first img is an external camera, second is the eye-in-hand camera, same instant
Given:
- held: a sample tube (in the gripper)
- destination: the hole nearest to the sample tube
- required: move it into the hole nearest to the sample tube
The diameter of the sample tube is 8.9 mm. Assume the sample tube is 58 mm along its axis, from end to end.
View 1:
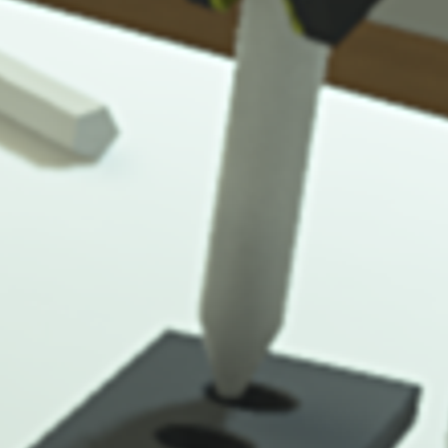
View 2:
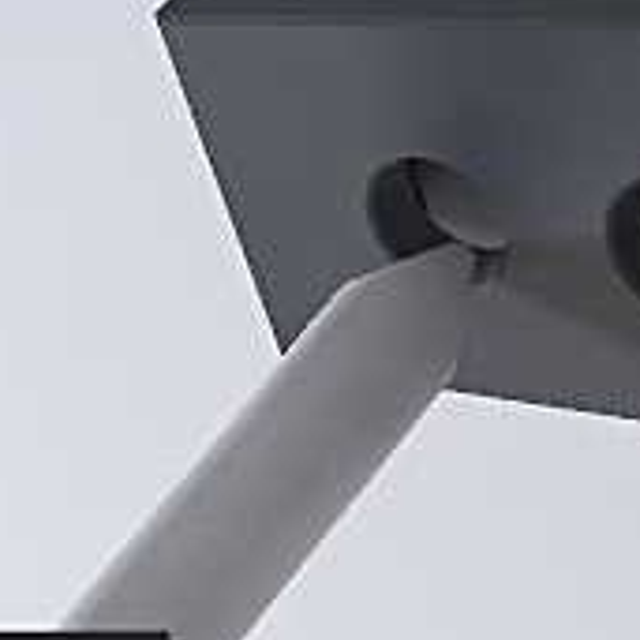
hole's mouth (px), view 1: (250, 396)
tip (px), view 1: (228, 394)
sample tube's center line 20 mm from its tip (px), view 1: (257, 205)
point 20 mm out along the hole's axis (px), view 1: (279, 208)
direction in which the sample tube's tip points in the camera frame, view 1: [-0.13, 0.96, 0.25]
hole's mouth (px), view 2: (435, 227)
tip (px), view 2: (460, 256)
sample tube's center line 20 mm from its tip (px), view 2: (288, 464)
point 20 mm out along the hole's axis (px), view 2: (261, 434)
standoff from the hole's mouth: 0 mm
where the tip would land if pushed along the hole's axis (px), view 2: (461, 254)
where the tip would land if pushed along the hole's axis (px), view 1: (228, 395)
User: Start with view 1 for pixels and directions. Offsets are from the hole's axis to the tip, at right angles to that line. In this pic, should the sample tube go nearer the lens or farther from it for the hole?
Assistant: Farther
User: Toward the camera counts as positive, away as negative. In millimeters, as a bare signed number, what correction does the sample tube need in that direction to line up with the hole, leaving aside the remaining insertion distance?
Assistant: -1
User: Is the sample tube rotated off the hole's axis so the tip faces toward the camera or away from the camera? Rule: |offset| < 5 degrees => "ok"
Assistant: ok
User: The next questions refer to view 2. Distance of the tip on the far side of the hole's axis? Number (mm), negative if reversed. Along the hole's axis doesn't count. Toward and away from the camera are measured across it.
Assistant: 0
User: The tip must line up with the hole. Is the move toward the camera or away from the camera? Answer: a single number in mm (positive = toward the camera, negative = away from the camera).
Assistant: 0
